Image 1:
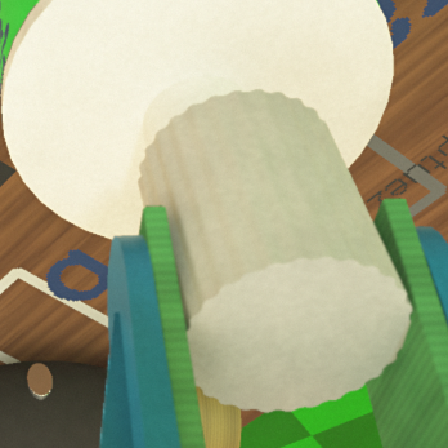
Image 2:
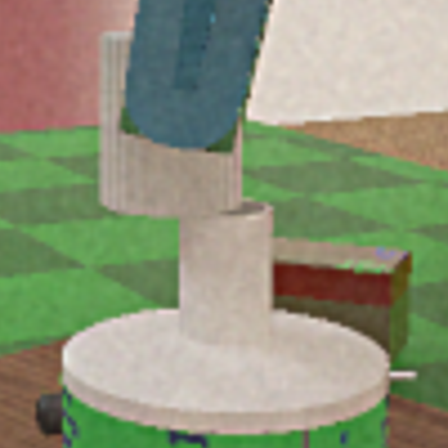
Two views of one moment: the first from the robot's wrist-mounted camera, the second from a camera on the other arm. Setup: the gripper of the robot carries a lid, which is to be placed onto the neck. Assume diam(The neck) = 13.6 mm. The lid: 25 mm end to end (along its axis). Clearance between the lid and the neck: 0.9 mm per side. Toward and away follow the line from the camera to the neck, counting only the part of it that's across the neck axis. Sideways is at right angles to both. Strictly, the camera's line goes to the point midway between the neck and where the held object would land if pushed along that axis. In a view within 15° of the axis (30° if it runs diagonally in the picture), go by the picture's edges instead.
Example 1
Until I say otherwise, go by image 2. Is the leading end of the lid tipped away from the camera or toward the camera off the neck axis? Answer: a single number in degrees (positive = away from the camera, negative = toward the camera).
-1

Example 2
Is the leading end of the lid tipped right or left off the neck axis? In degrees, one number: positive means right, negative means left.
0

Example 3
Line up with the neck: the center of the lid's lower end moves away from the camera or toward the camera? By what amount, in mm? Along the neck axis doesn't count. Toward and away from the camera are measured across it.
toward, 0.4 mm
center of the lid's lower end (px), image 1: (234, 168)
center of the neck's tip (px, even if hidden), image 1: (227, 222)
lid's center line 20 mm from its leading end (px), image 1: (281, 301)
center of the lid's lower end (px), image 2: (170, 203)
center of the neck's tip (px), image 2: (225, 207)
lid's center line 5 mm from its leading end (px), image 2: (171, 169)
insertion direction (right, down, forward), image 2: [0.00, 0.99, 0.17]
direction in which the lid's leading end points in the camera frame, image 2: [0.00, 0.99, 0.14]
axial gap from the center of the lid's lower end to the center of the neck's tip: 0.4 mm
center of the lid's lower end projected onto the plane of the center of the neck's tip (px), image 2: (170, 205)
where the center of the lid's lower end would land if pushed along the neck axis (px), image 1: (233, 166)

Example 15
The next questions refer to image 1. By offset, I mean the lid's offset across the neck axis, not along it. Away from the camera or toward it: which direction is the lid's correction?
Away from the camera.

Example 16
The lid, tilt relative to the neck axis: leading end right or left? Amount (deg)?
left, 1°

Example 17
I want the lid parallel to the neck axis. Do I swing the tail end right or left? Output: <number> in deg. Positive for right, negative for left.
-1
